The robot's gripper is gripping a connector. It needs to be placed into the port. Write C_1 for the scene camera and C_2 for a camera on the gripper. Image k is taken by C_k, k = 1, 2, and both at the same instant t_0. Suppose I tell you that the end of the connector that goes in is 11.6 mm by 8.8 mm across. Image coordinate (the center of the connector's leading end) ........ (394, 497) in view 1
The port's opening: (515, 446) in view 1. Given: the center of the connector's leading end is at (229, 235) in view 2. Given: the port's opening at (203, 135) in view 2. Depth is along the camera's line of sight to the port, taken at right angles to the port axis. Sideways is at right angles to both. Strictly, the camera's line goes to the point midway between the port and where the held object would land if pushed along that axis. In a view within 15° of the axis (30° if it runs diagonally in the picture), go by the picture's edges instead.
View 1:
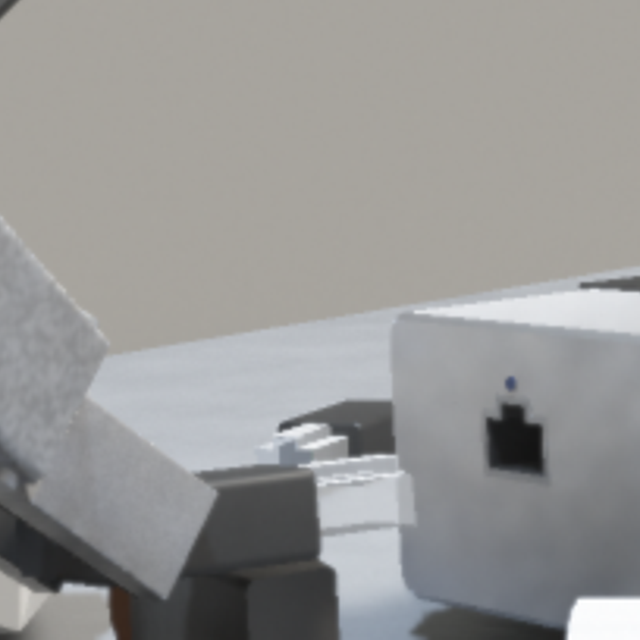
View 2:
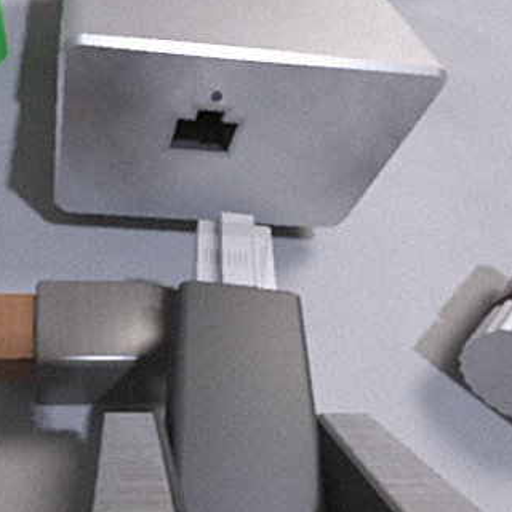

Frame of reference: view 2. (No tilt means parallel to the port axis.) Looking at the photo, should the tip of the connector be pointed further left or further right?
It should be pointed further left.
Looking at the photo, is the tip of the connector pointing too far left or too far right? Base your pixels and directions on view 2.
It's pointing too far right.
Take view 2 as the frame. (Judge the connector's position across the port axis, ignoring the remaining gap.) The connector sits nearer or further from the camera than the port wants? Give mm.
Further, 4.4 mm.
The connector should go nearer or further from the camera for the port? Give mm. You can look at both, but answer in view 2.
Nearer, 4.4 mm.
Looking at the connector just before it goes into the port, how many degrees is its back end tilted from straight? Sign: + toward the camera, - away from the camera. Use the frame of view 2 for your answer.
+4.0°
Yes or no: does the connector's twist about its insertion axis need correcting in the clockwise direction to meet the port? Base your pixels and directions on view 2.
Yes
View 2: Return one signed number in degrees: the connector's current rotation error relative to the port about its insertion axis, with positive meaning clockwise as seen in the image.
-5.4
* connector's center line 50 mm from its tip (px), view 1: (38, 543)
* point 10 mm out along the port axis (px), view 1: (456, 455)
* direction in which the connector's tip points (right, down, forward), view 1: [0.90, -0.04, 0.44]
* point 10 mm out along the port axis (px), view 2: (211, 170)
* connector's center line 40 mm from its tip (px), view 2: (235, 473)
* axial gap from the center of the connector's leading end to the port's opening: 22.5 mm
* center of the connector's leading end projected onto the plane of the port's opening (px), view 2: (209, 152)
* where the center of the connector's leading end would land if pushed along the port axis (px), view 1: (527, 475)
